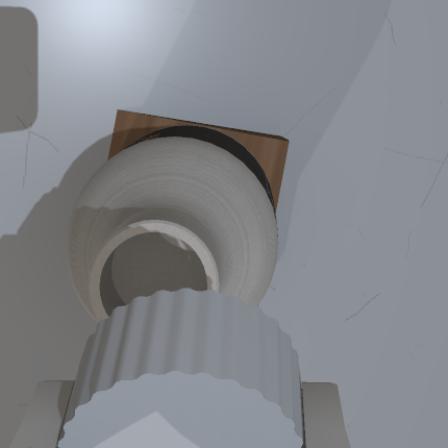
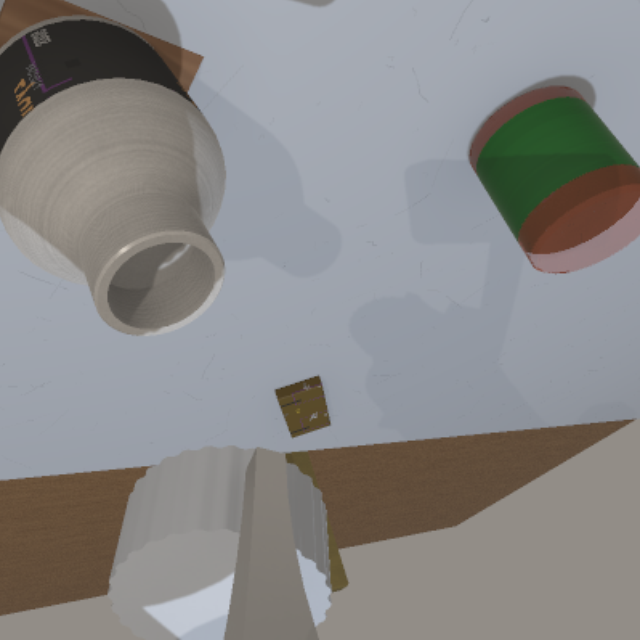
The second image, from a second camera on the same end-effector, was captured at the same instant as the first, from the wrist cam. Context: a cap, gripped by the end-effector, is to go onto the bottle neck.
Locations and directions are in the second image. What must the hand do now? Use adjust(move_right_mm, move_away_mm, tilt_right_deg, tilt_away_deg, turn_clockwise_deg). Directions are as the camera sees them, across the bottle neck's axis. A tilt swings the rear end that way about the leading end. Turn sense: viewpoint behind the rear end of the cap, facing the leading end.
adjust(6.5, -11.7, 22, 14, 0)
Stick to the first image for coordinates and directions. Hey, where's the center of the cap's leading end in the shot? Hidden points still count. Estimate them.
(191, 372)
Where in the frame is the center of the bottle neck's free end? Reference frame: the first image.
(153, 286)
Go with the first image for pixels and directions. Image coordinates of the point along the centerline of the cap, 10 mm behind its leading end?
(185, 422)
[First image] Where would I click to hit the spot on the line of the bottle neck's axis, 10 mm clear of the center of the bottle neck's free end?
(147, 298)
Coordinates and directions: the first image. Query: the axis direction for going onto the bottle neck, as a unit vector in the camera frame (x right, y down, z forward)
[-0.03, 0.02, 1.00]
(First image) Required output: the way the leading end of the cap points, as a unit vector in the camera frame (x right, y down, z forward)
[-0.01, -0.42, 0.91]
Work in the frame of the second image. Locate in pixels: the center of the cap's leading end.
(227, 515)
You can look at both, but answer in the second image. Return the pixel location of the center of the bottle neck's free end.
(163, 287)
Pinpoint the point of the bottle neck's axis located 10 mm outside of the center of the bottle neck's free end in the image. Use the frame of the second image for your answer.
(175, 315)
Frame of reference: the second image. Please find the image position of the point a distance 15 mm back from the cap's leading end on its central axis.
(221, 590)
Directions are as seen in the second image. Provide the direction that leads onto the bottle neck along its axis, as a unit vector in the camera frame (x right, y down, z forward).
[-0.42, -0.59, 0.69]
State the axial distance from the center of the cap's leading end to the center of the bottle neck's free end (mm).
52.5 mm
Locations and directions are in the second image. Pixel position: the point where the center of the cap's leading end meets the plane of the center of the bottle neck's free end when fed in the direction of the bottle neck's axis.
(151, 330)
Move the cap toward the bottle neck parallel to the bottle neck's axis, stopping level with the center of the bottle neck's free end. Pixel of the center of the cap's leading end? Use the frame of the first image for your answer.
(208, 285)
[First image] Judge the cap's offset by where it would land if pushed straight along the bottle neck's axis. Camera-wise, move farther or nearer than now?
Farther
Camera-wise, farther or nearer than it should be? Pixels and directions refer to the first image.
Nearer
